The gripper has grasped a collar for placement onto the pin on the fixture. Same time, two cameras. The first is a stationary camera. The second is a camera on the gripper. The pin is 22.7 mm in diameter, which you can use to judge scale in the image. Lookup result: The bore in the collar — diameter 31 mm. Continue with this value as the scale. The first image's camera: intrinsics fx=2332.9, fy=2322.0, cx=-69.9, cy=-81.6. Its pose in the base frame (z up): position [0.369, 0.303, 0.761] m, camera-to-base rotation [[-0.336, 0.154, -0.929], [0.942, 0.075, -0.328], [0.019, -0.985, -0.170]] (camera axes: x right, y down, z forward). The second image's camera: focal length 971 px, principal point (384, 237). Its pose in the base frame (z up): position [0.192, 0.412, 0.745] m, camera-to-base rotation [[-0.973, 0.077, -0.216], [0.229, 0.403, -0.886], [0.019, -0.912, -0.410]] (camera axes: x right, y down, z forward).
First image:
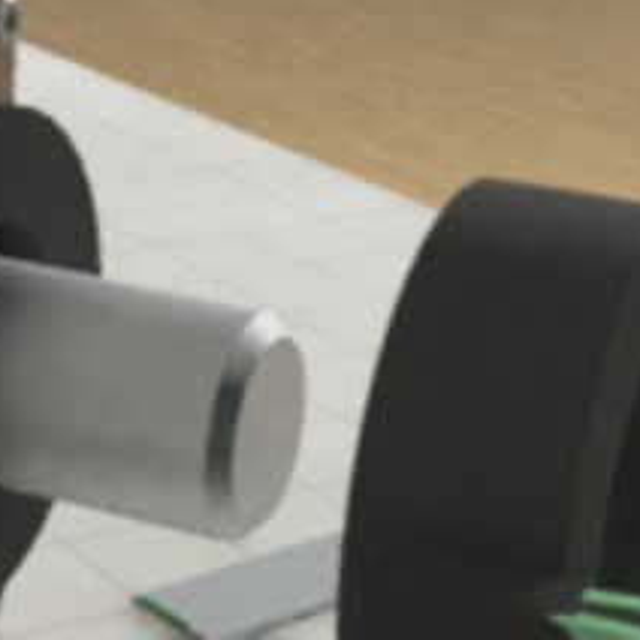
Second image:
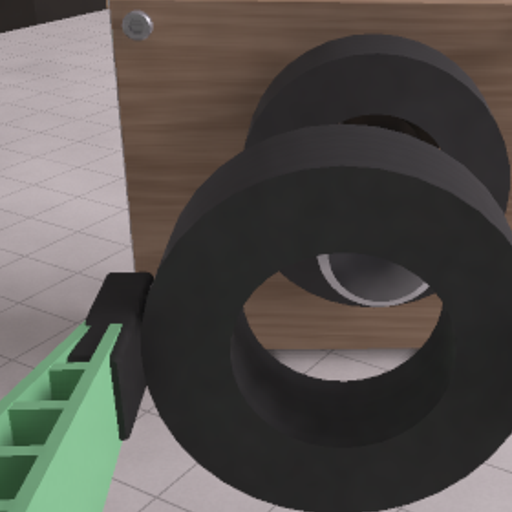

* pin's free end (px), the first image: (270, 431)
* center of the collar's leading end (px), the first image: (444, 478)
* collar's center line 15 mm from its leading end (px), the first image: (611, 516)
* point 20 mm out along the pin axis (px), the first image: (472, 476)
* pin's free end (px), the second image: (382, 254)
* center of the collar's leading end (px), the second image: (343, 295)
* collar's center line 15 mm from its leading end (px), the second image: (344, 344)
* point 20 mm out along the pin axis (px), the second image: (387, 309)
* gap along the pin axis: 19.4 mm
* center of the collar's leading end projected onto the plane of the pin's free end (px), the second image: (342, 242)
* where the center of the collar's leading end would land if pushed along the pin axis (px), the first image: (244, 433)

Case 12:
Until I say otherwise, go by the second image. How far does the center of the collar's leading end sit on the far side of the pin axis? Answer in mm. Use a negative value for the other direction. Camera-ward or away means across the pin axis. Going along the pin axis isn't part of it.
-2.6

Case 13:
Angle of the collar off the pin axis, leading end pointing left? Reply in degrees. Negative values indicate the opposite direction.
0

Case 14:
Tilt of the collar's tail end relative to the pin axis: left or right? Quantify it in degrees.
0 degrees
